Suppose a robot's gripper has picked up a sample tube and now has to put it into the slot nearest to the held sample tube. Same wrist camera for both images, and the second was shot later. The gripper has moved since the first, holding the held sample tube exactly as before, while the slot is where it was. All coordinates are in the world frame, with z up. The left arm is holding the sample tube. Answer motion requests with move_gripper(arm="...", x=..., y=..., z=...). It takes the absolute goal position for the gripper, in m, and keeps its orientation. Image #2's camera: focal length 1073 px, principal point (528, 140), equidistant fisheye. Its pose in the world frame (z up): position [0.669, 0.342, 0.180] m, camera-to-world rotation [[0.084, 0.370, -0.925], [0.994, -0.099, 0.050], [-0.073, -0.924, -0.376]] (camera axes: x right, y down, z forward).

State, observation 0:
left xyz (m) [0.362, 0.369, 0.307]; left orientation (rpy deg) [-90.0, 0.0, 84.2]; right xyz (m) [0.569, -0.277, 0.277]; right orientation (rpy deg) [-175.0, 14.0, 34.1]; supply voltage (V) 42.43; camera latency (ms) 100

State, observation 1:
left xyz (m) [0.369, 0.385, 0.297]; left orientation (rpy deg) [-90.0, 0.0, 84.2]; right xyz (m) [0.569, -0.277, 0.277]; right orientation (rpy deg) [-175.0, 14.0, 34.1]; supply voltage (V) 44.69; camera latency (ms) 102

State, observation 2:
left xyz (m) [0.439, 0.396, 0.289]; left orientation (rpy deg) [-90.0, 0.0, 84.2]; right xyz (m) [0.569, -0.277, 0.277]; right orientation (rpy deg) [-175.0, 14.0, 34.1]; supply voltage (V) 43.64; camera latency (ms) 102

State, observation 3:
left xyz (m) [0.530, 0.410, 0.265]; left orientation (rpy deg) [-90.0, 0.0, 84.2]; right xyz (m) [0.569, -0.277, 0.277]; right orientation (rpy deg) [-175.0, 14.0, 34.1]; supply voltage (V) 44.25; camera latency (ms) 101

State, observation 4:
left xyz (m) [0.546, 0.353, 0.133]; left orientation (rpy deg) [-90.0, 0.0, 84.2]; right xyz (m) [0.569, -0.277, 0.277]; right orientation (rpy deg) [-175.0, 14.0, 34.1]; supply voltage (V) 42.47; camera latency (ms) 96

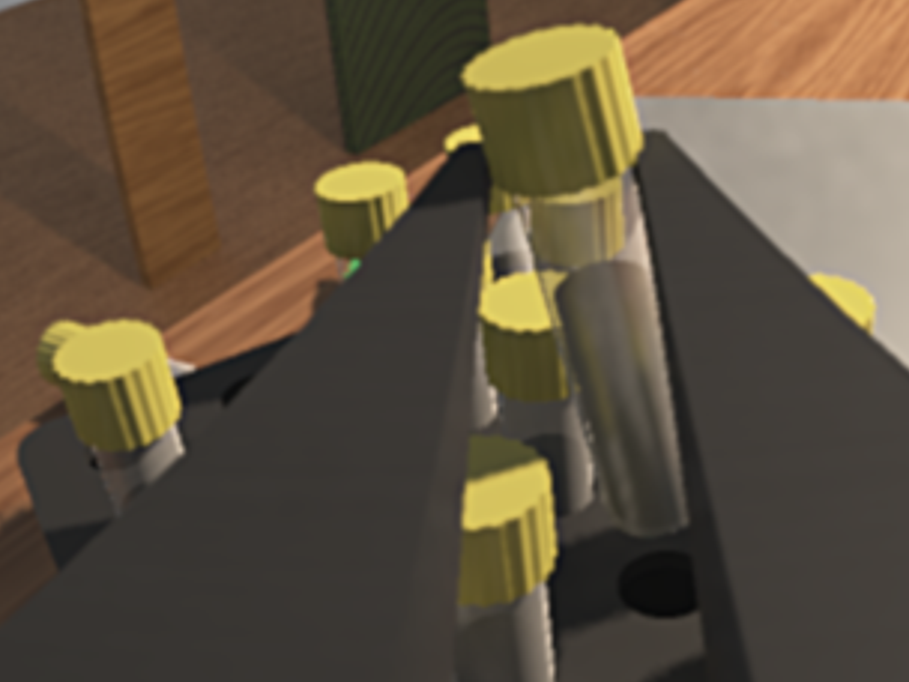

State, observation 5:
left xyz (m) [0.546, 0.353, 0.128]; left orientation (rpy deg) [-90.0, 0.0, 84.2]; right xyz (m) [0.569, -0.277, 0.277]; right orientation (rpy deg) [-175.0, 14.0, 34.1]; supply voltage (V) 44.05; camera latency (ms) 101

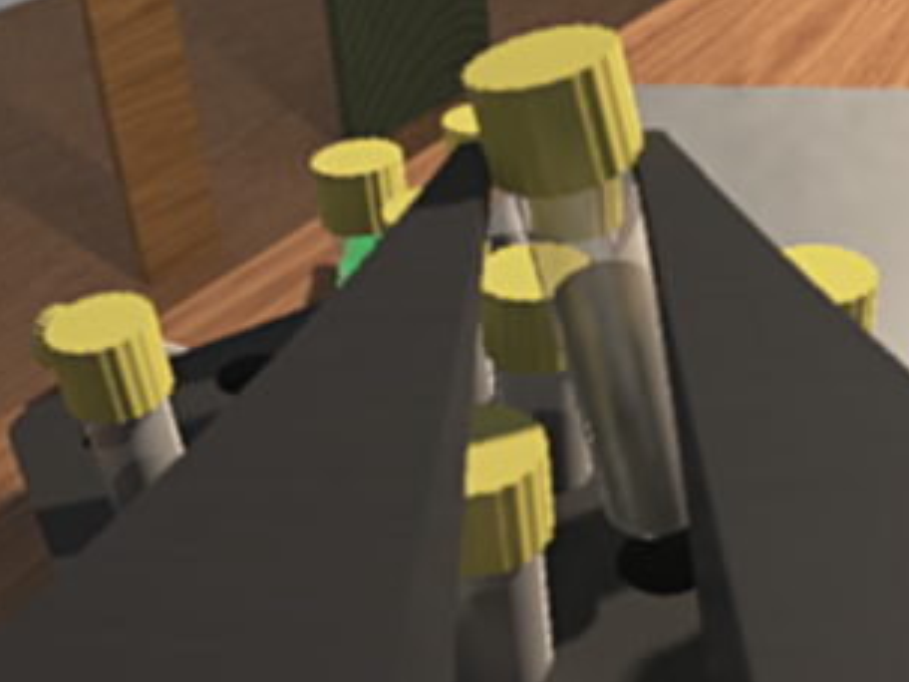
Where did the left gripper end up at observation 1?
[0.369, 0.385, 0.297]
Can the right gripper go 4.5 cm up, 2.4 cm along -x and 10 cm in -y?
move_gripper(arm="right", x=0.545, y=-0.377, z=0.322)
